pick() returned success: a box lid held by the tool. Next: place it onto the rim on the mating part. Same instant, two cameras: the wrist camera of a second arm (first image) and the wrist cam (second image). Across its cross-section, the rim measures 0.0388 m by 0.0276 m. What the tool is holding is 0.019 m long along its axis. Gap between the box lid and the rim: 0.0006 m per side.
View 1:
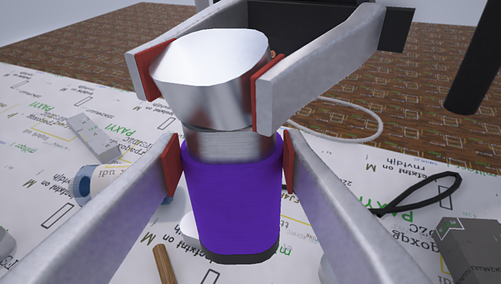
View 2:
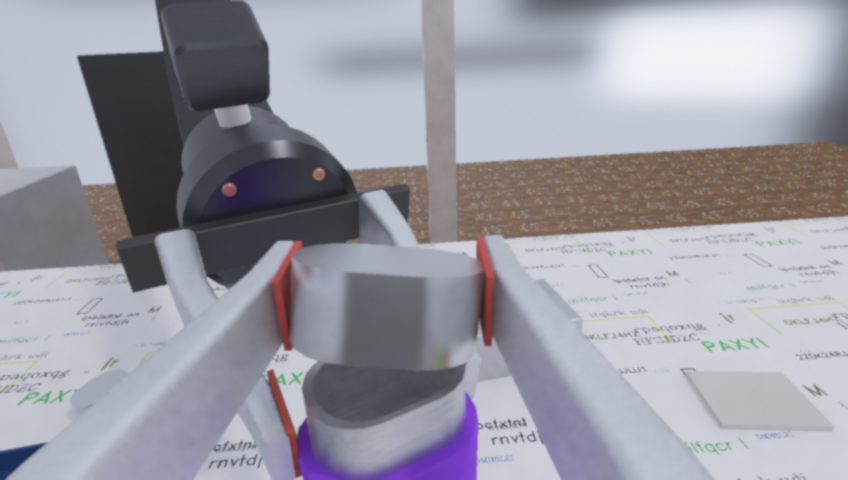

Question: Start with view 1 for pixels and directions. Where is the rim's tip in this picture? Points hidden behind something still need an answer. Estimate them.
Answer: (229, 112)
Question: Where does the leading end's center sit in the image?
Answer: (223, 97)
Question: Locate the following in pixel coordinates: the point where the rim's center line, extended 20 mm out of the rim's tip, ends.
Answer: (224, 65)
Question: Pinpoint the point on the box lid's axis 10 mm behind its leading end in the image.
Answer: (215, 76)
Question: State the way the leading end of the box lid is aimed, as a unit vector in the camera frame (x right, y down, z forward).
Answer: [0.25, 0.65, 0.71]
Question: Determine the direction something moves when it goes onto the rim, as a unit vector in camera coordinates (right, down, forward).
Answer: [0.04, 0.81, 0.59]
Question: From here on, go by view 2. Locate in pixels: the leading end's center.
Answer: (384, 339)
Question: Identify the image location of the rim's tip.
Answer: (385, 372)
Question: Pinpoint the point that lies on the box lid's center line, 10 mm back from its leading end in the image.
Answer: (387, 298)
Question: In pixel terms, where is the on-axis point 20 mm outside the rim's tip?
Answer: (380, 300)
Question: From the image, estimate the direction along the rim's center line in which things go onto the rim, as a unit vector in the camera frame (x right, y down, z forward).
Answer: [0.03, 0.91, 0.42]
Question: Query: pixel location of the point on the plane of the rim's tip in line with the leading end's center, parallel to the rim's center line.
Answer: (386, 365)
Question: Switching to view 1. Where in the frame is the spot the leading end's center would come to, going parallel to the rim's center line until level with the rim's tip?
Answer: (225, 115)
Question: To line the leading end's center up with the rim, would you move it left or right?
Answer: Right
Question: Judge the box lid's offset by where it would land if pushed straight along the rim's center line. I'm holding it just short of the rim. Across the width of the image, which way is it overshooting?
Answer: To the left.
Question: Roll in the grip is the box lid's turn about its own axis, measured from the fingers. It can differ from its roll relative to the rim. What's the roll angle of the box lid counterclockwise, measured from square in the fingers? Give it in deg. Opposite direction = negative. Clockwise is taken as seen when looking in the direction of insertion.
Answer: 1
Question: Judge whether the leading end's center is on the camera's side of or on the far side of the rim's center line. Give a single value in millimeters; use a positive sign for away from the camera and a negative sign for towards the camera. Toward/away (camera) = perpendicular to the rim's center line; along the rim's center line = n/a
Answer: -1.9
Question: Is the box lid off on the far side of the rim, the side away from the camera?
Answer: No
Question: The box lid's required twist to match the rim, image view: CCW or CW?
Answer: CCW
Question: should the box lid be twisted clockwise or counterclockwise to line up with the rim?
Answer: counterclockwise
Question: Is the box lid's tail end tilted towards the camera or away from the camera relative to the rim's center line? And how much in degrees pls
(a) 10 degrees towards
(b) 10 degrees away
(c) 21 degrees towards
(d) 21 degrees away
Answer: a
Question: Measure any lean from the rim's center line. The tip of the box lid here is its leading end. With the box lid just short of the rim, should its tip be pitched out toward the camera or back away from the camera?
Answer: Out toward the camera
